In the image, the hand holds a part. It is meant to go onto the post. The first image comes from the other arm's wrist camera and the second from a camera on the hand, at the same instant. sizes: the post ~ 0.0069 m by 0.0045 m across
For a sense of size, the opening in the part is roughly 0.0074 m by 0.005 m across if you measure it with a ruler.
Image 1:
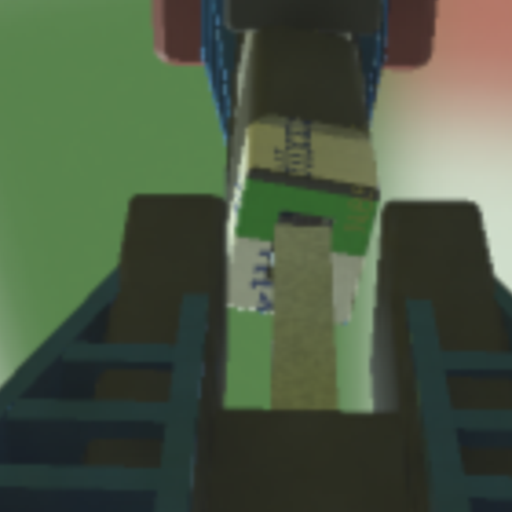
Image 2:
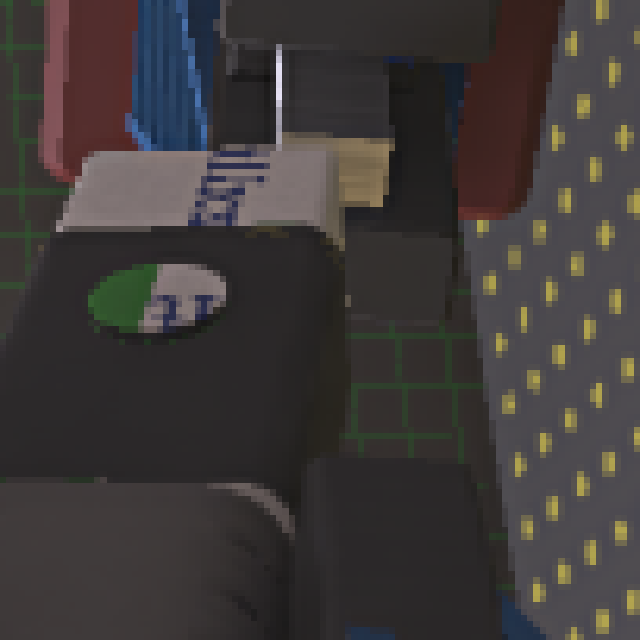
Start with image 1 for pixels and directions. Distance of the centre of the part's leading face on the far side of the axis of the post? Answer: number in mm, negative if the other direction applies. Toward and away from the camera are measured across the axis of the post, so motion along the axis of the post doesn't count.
6.7
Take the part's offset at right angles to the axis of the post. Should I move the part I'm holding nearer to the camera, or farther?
I should move it nearer.
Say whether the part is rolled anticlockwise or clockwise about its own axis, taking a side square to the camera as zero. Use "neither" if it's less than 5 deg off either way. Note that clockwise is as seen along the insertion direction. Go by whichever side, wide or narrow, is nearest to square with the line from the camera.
anticlockwise
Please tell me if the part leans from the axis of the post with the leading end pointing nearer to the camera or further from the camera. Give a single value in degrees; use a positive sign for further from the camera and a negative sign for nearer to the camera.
-6
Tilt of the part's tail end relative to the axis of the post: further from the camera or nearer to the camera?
further
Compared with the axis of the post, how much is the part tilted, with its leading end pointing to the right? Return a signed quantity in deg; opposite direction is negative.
1
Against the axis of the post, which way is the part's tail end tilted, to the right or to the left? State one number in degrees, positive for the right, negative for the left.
-1
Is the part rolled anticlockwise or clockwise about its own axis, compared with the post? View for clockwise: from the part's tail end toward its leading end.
anticlockwise
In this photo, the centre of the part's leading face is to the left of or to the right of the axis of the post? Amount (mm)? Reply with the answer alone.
0.1 mm left
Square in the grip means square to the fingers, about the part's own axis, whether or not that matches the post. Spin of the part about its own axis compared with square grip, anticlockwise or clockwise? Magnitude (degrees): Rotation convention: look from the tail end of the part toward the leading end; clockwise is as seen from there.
10 deg anticlockwise
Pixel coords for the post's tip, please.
[300, 261]
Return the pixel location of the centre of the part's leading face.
[299, 249]
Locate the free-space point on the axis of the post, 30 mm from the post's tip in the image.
[298, 87]
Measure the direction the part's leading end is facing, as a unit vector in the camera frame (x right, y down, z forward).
[-0.01, 0.47, -0.88]
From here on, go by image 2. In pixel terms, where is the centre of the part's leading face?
[218, 242]
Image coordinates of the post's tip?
[331, 169]
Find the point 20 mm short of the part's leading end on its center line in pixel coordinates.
[166, 421]
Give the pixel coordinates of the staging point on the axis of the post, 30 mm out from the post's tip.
[334, 424]
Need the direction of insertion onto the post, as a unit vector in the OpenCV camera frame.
[0.10, -0.53, 0.84]
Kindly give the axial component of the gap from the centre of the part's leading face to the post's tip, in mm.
11.3
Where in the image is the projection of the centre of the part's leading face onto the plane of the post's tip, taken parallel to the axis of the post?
[224, 158]
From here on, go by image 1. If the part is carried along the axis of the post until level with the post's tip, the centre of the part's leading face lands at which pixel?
[300, 326]
